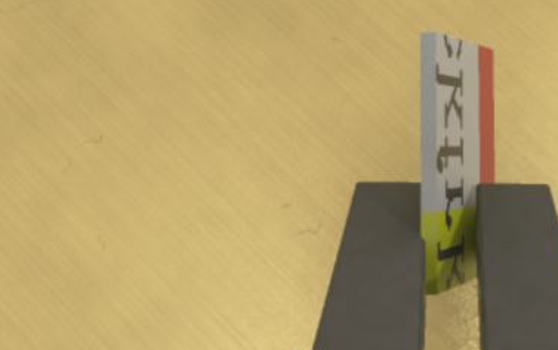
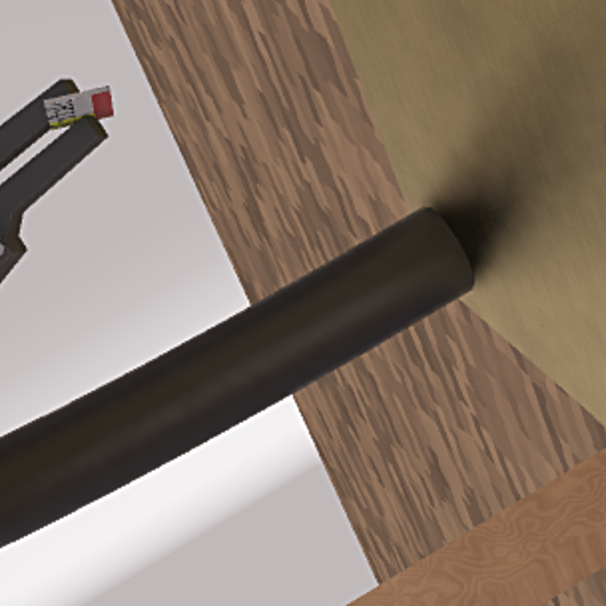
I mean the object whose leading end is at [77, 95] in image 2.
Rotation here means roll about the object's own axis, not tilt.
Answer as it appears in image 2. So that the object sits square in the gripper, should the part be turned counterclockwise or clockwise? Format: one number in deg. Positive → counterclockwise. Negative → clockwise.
+20
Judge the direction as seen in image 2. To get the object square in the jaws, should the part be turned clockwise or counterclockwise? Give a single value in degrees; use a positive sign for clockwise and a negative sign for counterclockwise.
-20
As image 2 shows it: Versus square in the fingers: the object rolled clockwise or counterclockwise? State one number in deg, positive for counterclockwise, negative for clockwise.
-20
